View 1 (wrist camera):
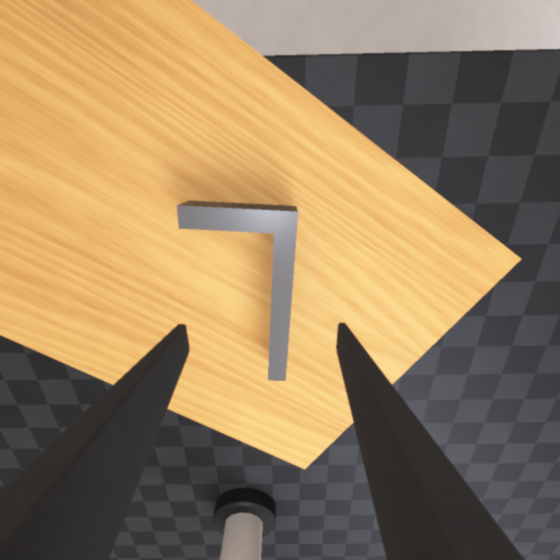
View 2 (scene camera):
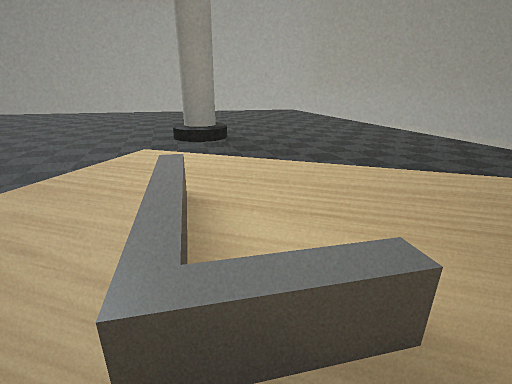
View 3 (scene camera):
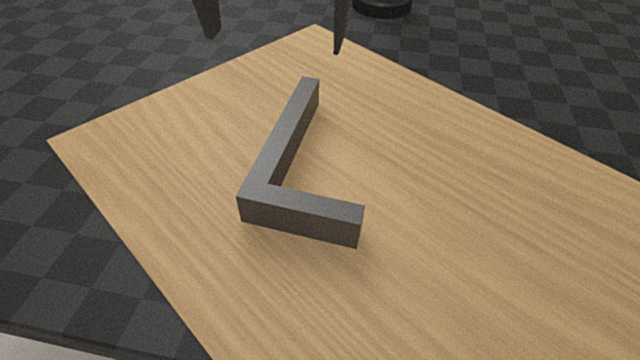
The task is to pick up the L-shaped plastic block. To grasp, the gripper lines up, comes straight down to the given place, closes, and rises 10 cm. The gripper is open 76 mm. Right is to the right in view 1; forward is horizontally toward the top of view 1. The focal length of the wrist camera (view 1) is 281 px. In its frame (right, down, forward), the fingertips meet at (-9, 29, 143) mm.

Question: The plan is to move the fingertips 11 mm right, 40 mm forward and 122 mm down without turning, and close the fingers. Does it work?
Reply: No.

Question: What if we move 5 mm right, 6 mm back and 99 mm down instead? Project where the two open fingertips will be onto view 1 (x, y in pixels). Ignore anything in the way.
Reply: (230, 275) and (320, 275)

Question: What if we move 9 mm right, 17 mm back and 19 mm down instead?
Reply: (216, 342) and (344, 341)

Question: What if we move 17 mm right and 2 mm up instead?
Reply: (221, 339) and (372, 337)

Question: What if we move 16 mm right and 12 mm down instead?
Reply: (224, 324) and (362, 323)

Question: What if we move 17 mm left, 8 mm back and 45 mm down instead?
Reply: (184, 309) and (298, 308)

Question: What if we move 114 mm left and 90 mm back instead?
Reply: (27, 457) and (146, 456)

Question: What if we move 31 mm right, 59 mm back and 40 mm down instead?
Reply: (257, 373) and (363, 373)

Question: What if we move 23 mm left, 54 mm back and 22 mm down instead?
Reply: (174, 386) and (289, 385)
